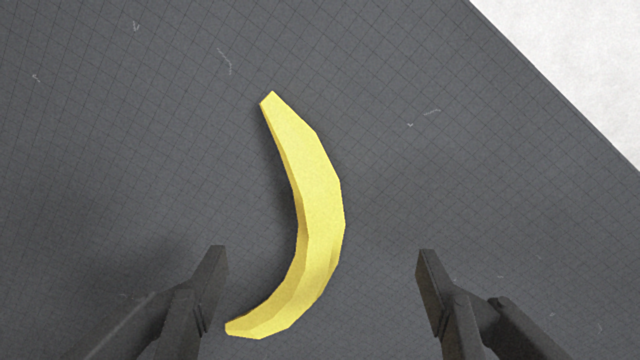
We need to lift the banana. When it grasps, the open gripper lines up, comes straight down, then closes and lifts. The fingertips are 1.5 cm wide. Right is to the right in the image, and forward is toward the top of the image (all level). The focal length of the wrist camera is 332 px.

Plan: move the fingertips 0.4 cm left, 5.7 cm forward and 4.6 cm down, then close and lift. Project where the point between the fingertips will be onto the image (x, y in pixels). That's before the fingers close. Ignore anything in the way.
(314, 104)

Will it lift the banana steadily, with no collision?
No
